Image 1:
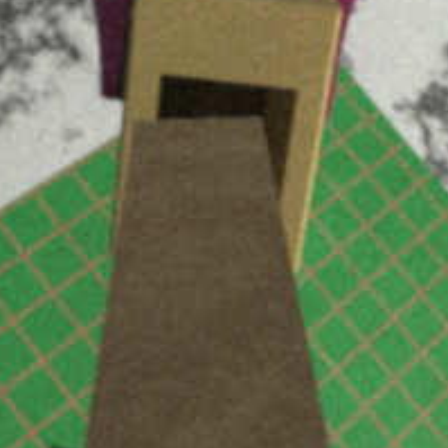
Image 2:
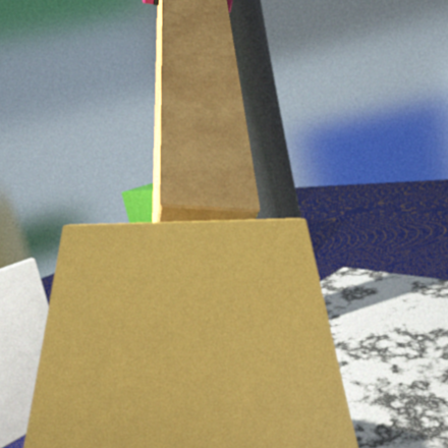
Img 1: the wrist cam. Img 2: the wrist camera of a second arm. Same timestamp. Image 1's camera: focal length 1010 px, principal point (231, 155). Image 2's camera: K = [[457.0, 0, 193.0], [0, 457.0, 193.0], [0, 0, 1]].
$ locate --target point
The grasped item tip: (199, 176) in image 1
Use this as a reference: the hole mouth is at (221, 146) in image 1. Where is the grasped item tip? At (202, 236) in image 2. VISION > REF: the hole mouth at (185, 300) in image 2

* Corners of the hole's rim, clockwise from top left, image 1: (160, 73), (298, 89), (278, 214), (146, 201)
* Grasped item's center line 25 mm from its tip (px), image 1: (201, 263)
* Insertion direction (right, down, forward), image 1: [-0.04, -0.36, 0.93]
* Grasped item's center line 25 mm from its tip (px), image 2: (196, 134)
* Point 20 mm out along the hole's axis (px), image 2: (183, 198)
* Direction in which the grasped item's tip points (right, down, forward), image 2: [0.04, 0.78, -0.63]
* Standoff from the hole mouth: 11.8 mm
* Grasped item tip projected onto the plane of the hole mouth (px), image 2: (206, 300)
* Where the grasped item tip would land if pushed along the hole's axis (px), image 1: (198, 144)
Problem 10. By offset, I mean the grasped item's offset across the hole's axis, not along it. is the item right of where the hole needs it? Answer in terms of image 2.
yes
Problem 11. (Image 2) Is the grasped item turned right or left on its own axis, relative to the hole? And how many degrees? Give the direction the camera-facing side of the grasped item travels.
8° right
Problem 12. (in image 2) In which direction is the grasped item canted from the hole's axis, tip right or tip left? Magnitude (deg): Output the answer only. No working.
0°
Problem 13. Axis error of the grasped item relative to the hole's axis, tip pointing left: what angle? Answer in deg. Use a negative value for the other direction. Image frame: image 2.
0
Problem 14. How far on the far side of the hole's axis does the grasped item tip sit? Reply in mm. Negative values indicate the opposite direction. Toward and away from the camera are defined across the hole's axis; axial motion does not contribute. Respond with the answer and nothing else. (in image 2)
0.3
